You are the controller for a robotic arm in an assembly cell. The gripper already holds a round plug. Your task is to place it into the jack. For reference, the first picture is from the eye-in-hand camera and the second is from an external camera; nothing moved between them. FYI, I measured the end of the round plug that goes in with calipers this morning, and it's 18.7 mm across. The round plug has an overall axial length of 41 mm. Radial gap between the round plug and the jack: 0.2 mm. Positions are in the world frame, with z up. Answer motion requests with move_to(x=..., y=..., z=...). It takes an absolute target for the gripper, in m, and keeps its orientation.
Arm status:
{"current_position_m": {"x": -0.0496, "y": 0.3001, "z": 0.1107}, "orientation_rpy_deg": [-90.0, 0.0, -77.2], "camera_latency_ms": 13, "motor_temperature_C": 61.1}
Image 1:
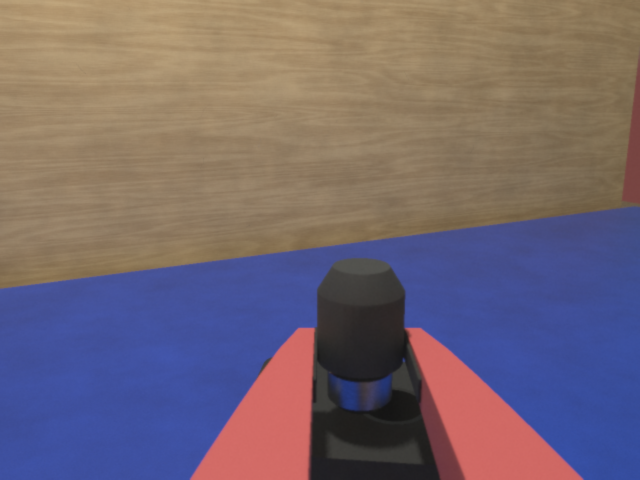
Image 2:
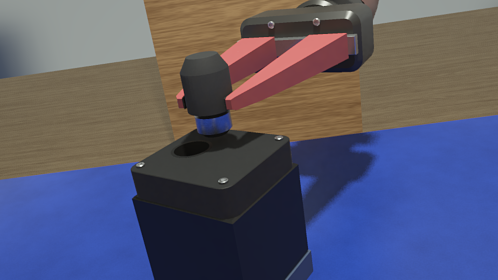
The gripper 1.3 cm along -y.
move_to(x=-0.0496, y=0.2871, z=0.1107)
